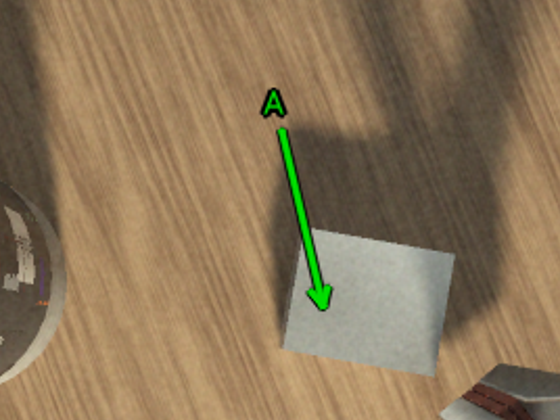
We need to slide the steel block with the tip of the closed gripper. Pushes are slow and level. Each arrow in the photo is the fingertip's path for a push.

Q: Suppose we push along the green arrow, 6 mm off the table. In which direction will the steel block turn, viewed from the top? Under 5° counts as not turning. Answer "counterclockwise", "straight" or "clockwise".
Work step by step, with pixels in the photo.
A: The push goes from [281, 131] to [323, 306].
In the photo, it goes mostly down.
The center of mass is at [361, 303]. Projected to the push's height, it's at [357, 304].
The push's line passes left of the center of mass.
Pushing down, left of the center of mass, turns it counterclockwise.
Answer: counterclockwise
